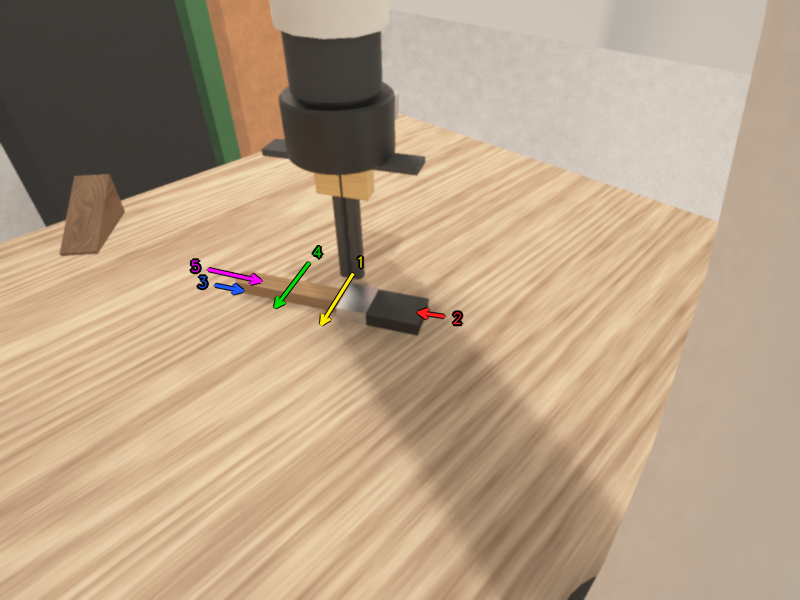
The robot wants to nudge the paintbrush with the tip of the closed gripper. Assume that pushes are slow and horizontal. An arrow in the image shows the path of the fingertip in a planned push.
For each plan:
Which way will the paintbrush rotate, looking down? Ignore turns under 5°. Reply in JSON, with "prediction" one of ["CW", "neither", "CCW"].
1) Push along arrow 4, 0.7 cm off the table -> {"prediction": "CCW"}
